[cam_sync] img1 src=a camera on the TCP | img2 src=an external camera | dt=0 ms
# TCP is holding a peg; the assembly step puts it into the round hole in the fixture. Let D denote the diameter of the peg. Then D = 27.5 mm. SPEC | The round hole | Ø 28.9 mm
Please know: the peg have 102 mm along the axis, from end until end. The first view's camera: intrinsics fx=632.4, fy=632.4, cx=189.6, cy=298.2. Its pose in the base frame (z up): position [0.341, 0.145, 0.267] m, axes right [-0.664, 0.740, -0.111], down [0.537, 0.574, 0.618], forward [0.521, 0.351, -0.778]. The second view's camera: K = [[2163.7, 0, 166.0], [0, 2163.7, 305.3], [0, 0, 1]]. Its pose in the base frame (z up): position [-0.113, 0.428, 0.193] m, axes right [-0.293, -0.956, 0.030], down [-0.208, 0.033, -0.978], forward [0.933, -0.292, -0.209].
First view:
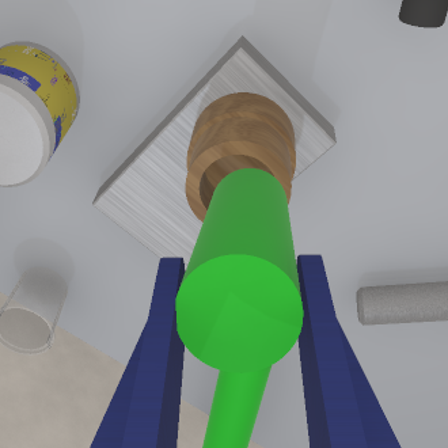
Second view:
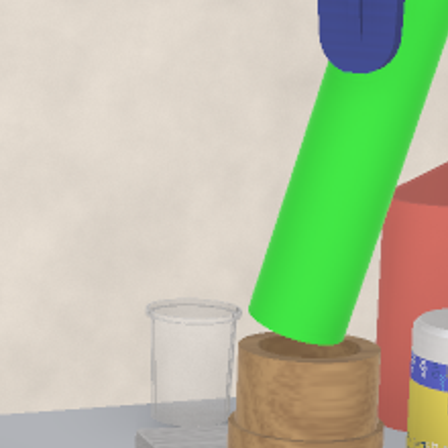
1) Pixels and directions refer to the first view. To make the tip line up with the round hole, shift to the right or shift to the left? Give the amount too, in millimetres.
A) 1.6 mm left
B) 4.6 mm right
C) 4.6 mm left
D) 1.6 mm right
C
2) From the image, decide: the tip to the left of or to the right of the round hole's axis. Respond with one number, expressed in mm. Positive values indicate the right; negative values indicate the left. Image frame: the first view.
+4.6
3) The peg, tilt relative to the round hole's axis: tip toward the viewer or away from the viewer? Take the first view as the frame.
away
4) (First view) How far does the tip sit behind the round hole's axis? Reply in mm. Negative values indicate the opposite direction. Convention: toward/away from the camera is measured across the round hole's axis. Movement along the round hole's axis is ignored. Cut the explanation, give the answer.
+2.0
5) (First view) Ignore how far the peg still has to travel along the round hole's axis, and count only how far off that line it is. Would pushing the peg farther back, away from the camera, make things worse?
Yes
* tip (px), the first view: [249, 206]
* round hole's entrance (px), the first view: [237, 190]
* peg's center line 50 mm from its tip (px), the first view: [245, 245]
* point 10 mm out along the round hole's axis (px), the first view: [236, 204]
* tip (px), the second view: [296, 322]
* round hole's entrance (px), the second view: [309, 346]
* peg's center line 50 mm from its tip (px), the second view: [352, 153]
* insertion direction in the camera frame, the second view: [-0.03, 0.98, 0.21]
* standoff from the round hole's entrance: 7.2 mm
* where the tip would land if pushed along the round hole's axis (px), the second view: [295, 348]
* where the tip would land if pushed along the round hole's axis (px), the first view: [249, 196]
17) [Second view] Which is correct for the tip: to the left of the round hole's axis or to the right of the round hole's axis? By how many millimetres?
left, 3.9 mm
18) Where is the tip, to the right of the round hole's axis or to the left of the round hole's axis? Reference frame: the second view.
left
